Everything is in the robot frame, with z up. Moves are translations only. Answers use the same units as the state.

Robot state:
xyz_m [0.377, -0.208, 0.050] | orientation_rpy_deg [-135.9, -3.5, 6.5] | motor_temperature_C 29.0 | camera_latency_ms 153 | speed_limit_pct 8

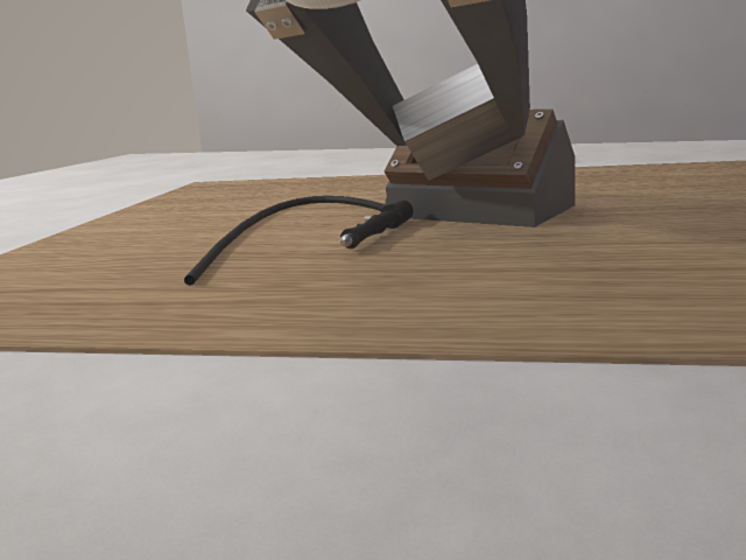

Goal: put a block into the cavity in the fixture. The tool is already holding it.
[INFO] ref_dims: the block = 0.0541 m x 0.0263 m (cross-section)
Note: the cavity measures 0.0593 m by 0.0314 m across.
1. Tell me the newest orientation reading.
[-135.9, -3.5, 6.5]
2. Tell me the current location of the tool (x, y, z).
[0.377, -0.208, 0.050]
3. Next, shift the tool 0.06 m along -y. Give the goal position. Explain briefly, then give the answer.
Now at [0.377, -0.208, 0.050]
Move by [0.000, -0.060, 0.000]
x: 0.377 + 0.000 = 0.377
y: -0.208 - 0.060 = -0.268
z: 0.050 + 0.000 = 0.050
Final answer: [0.377, -0.268, 0.050]
